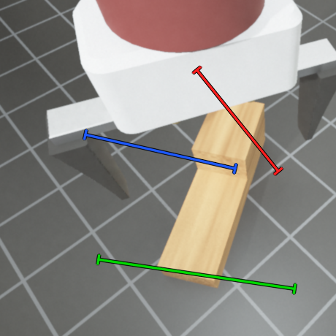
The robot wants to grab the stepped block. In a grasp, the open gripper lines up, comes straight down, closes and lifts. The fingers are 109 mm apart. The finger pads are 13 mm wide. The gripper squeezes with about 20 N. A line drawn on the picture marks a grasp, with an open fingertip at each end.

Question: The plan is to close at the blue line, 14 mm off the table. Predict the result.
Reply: A finger hits the stepped block on the way in.
